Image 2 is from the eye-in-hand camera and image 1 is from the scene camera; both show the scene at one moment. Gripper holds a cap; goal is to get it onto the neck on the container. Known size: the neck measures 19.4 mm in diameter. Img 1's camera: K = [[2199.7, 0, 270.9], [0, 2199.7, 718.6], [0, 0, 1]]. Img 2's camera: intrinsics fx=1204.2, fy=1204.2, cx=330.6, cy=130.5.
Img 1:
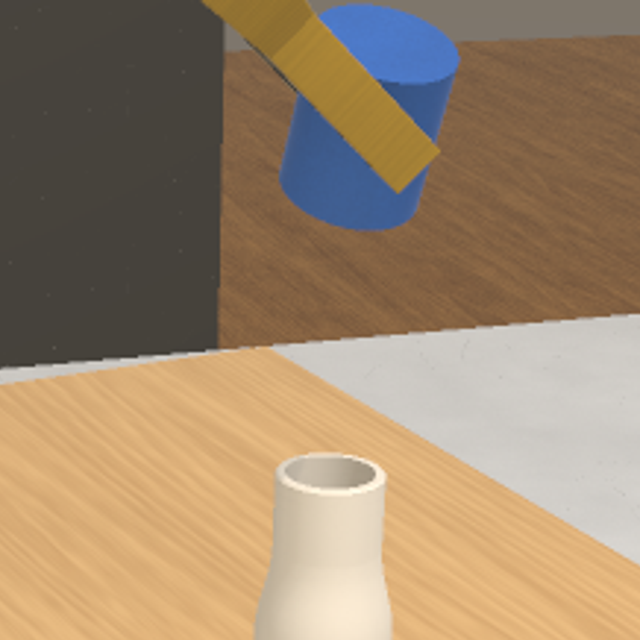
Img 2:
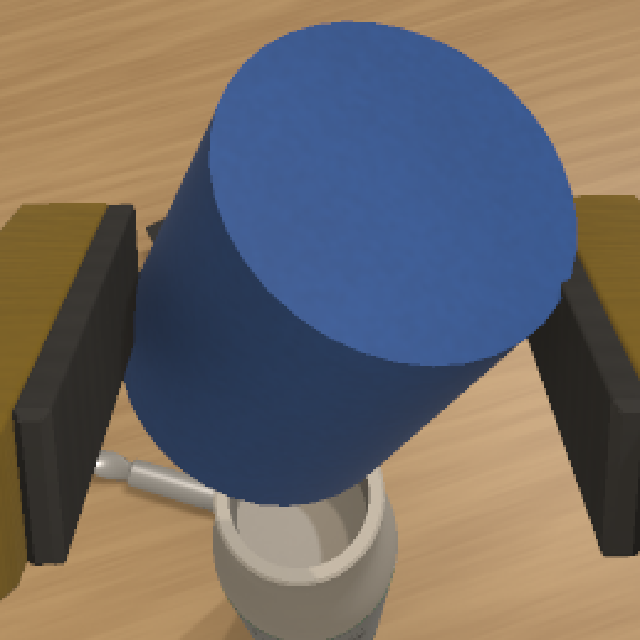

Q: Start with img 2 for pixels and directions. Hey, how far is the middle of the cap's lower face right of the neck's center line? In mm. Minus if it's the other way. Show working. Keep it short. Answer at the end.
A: Lower end at (270, 354), neck at (298, 494)
Gap along the axis ≈ 48.9 mm
Pushed straight on, it lands at (291, 485)
Its miss has a component of 7.6 px left
Scale that way ≈ 8.89 px/mm
Offset = 7.6 / 8.89 = 0.9 mm
Answer: -0.9
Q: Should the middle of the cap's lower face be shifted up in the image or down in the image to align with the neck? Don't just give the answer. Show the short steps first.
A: Lower end at (270, 354), neck at (298, 494)
Gap along the axis ≈ 48.9 mm
Pushed straight on, it lands at (291, 485)
Its miss has a component of 9.0 px up in the image
Scale that way ≈ 9.1 px/mm
Offset = 9.0 / 9.1 = 1.0 mm
Answer: down
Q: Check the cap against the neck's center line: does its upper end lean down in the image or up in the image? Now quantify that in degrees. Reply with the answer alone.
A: up, 6°
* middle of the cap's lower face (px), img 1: (348, 190)
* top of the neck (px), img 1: (330, 472)
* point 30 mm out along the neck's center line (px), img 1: (338, 304)
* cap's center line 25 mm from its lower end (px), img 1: (383, 53)
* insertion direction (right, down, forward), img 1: [-0.03, 0.89, 0.46]
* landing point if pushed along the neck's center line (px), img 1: (335, 470)
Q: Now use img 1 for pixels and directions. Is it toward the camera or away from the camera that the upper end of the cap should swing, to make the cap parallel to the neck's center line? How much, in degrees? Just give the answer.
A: away, 18°
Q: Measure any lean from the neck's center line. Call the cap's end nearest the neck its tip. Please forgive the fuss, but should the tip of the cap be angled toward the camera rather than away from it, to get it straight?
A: Yes
